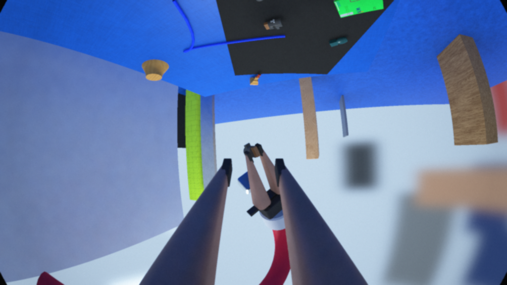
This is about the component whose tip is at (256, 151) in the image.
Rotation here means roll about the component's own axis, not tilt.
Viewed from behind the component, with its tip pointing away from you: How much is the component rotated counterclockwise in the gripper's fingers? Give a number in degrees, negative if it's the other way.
4

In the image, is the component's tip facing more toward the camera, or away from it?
Toward

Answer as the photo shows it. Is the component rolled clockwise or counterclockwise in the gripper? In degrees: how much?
4° clockwise
